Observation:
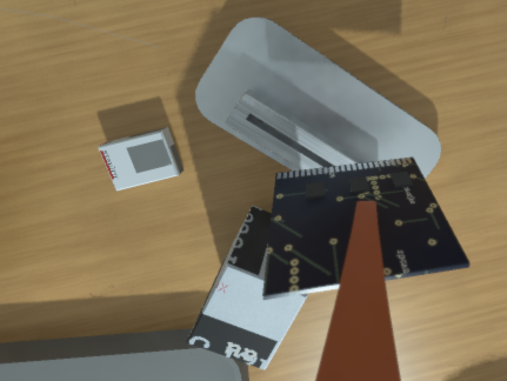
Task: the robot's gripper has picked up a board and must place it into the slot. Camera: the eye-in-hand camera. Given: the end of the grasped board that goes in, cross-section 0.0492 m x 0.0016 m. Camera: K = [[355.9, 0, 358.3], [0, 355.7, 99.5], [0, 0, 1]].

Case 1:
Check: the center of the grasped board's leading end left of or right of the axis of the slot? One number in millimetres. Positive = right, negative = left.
15
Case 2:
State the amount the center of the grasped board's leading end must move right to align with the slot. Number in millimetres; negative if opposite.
-15
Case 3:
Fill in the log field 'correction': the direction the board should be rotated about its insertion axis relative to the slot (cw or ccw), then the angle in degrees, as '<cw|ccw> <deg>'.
cw 38
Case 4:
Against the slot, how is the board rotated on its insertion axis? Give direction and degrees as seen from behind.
Anticlockwise 38°
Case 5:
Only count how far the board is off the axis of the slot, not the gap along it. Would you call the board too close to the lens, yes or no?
No
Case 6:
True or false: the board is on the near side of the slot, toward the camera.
False
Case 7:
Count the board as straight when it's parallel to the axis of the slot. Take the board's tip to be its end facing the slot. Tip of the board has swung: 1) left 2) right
1
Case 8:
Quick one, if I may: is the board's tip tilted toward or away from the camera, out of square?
Toward
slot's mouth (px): [305, 152]
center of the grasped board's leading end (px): [346, 166]
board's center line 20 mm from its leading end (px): [353, 202]
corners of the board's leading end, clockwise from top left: [277, 172], [411, 156], [411, 160], [278, 176]
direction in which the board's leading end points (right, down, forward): [-0.15, -0.39, 0.91]
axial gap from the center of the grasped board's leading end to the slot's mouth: 10 mm
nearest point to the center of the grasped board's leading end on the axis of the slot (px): [303, 161]
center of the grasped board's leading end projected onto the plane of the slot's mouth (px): [345, 156]
